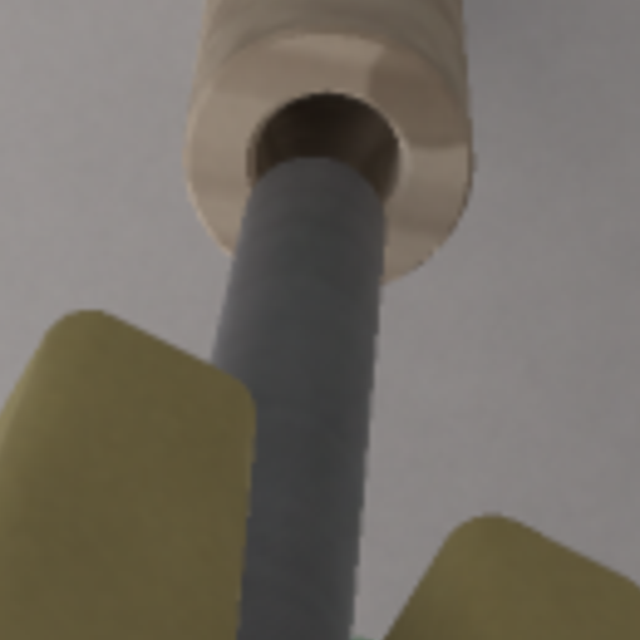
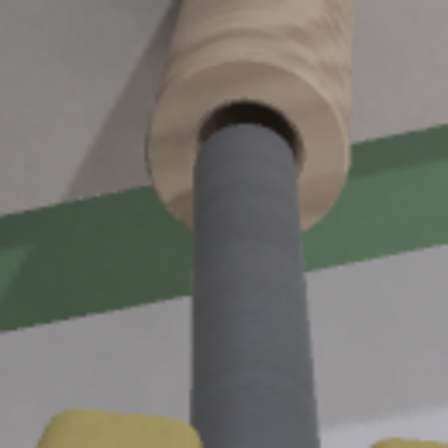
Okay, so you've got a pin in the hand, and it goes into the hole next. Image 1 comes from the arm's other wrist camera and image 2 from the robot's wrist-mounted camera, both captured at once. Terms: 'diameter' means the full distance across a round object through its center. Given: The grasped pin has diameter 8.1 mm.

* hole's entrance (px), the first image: [328, 164]
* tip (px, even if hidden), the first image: [315, 221]
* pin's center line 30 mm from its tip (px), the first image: [273, 490]
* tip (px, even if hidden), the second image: [244, 164]
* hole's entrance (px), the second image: [246, 153]
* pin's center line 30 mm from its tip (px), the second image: [253, 419]
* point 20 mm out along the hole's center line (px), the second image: [227, 278]
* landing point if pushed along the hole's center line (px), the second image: [248, 139]
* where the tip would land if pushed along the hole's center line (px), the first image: [317, 181]

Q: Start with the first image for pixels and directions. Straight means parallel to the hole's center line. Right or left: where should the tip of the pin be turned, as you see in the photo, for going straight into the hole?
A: left

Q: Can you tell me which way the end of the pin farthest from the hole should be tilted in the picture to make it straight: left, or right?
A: Right

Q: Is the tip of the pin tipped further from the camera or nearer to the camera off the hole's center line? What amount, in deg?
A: further, 7°

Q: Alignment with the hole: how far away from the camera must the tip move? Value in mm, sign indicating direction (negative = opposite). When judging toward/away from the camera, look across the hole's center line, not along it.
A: -1.1

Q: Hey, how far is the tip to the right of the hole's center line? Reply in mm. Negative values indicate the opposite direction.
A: -0.6
